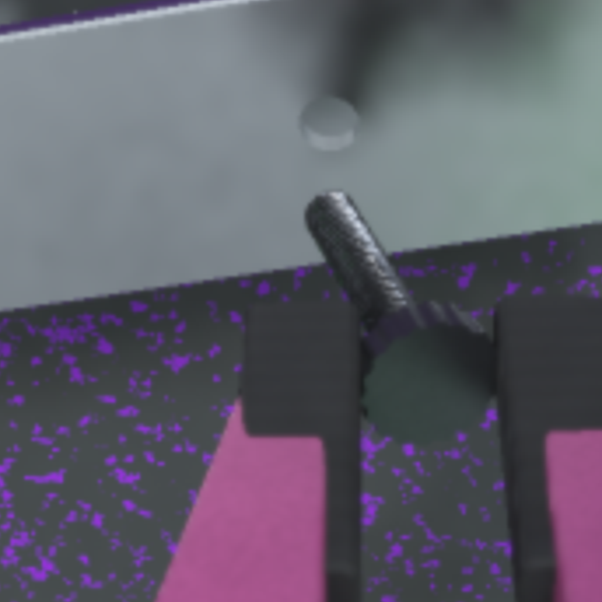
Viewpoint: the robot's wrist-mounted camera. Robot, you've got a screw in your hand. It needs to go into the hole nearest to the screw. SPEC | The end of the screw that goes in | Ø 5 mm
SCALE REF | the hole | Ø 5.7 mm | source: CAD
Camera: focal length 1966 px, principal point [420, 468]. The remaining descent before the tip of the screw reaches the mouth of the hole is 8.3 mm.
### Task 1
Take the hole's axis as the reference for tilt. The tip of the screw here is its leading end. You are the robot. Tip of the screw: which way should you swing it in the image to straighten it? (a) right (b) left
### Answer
a

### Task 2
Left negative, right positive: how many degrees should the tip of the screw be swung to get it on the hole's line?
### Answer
19°

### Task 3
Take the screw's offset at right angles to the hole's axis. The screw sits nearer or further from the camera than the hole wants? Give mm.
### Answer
Further, 4.6 mm.

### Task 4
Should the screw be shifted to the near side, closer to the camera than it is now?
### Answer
Yes

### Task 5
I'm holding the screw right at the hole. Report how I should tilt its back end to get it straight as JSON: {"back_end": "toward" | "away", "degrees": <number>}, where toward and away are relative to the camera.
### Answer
{"back_end": "away", "degrees": 3}

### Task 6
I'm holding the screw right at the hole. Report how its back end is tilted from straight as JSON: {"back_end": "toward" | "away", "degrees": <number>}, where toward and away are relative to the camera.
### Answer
{"back_end": "toward", "degrees": 3}

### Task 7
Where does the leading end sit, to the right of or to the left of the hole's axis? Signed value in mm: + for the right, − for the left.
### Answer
0.7

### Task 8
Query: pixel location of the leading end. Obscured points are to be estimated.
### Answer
[328, 212]

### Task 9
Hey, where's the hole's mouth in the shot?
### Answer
[329, 124]

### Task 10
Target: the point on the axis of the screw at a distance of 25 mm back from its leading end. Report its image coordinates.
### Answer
[414, 355]

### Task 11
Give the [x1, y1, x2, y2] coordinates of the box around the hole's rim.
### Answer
[299, 96, 359, 150]

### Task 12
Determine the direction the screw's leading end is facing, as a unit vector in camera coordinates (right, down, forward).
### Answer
[-0.32, -0.57, 0.76]

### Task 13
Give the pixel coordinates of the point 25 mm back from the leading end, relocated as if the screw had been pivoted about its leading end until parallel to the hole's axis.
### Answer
[315, 369]

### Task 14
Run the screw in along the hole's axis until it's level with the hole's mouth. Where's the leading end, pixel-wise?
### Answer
[332, 167]
